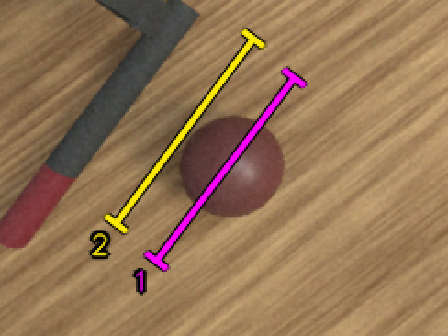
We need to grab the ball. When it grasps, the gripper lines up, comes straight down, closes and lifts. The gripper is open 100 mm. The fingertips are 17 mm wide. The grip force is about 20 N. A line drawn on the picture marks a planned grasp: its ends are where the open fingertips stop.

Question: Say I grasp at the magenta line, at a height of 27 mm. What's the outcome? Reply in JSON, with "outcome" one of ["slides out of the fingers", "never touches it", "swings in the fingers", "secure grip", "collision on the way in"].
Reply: {"outcome": "secure grip"}
